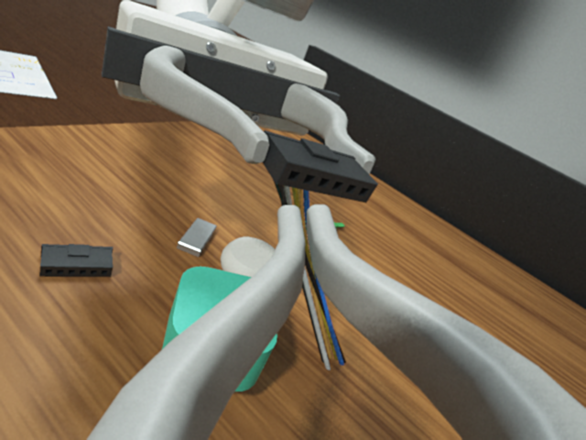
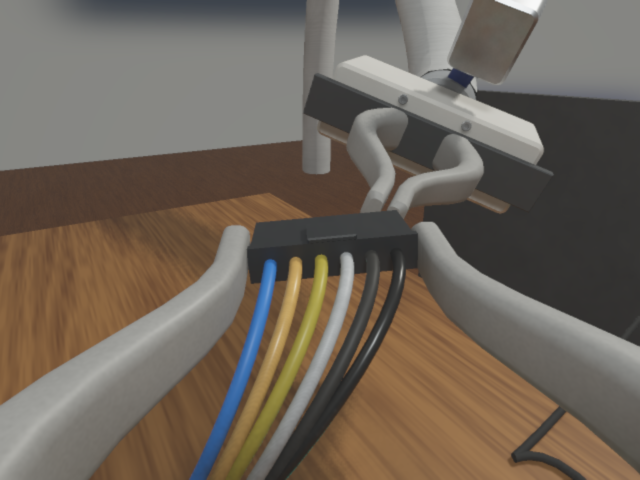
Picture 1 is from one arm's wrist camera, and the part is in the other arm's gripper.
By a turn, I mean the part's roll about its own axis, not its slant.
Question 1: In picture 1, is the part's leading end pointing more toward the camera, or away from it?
toward
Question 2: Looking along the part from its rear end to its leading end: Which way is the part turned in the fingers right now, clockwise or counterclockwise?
counterclockwise
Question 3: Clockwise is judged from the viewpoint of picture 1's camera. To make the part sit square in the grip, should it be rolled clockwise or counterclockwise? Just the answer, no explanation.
counterclockwise
